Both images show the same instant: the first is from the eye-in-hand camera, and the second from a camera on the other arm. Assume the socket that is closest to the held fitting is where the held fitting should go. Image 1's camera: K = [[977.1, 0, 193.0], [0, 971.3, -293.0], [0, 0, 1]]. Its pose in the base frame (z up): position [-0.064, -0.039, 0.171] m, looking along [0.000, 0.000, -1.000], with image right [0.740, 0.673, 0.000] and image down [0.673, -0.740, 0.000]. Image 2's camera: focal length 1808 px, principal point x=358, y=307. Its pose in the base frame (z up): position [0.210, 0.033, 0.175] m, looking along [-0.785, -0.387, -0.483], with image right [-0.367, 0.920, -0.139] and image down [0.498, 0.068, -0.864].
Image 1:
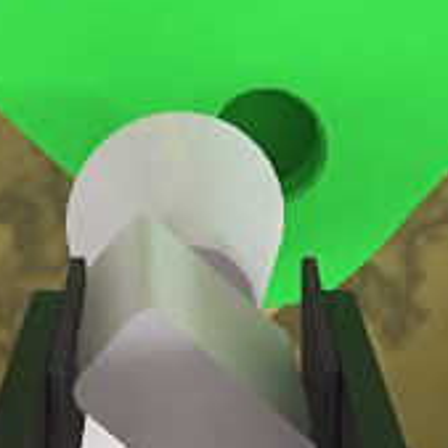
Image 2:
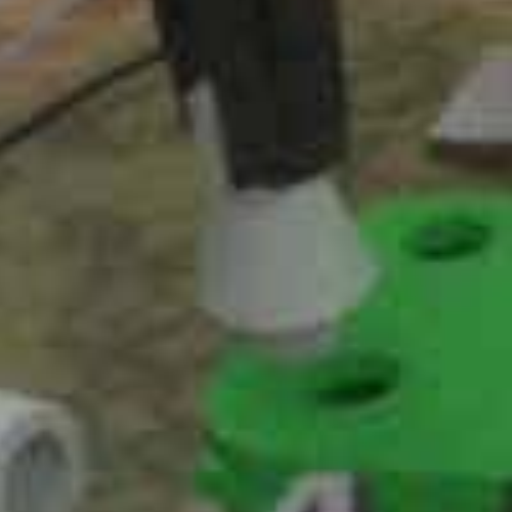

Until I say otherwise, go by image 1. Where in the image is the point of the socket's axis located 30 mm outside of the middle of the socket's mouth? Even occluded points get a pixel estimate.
x=284, y=261

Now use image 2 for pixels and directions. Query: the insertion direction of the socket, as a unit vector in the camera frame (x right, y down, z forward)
[0.14, 0.86, 0.48]

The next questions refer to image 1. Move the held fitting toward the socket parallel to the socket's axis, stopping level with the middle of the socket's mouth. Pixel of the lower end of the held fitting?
x=171, y=173

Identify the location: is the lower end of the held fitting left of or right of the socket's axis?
Left

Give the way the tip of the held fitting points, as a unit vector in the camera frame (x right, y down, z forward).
[-0.08, 0.00, 1.00]

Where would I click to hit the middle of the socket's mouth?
x=265, y=147

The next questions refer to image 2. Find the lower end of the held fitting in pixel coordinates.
x=295, y=341

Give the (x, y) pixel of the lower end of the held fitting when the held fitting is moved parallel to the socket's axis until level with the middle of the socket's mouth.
x=296, y=345

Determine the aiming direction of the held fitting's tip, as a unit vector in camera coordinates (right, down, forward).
[0.11, 0.83, 0.55]

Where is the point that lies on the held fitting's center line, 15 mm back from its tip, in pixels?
x=283, y=265

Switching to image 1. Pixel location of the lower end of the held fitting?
x=171, y=176

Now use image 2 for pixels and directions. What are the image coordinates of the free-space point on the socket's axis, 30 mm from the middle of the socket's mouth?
x=319, y=209

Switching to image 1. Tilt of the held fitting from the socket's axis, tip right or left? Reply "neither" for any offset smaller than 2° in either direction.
Left

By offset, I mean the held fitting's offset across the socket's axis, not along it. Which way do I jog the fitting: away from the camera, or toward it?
toward

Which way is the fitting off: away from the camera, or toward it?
away

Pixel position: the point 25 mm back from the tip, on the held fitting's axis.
x=182, y=273

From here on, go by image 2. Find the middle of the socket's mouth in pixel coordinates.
x=347, y=375

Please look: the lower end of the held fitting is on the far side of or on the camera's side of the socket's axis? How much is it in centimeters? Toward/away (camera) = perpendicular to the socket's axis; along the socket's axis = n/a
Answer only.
1.3 cm to the far side
